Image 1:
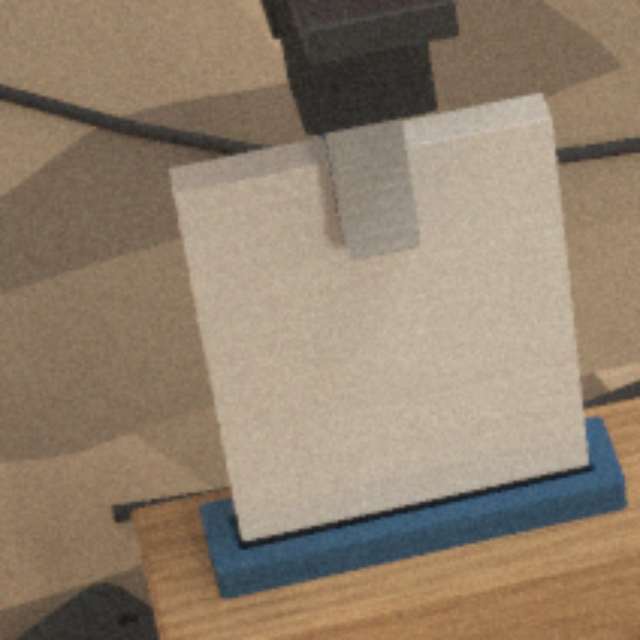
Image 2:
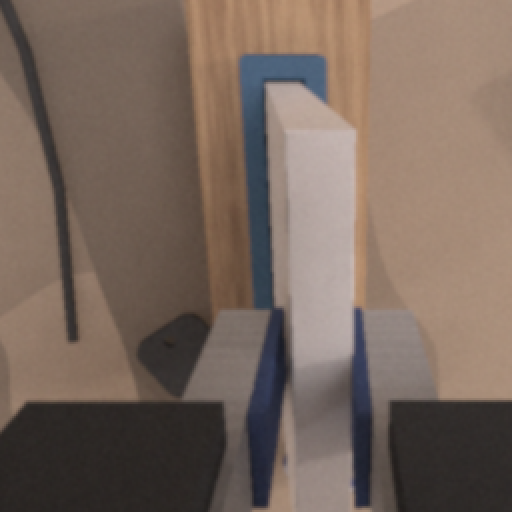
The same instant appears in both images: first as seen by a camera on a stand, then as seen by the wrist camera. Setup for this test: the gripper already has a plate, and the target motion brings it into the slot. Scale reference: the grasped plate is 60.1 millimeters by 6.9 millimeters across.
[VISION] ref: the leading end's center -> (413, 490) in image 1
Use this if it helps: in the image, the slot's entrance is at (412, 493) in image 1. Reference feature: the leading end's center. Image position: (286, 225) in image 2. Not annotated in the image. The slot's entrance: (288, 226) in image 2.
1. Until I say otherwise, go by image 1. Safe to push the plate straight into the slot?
Yes. It's lined up and straight, so push it straight in.

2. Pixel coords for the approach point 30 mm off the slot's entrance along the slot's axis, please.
(392, 363)

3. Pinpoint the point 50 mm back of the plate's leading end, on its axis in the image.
(380, 268)

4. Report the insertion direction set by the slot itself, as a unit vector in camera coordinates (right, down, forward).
[0.03, 0.73, 0.68]

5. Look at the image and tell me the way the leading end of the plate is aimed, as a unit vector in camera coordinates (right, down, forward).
[0.02, 0.73, 0.68]

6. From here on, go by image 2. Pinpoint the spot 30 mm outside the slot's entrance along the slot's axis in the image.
(298, 270)

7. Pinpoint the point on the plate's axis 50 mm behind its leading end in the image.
(304, 311)

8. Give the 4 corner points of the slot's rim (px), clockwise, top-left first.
(264, 81), (303, 81), (308, 346), (276, 348)

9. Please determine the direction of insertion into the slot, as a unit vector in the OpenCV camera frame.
[-0.14, -0.41, 0.90]

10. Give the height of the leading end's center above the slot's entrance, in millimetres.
0.2 mm

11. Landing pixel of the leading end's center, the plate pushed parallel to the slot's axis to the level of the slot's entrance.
(286, 225)

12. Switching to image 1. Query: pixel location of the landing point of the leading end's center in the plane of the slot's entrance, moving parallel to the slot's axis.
(413, 491)
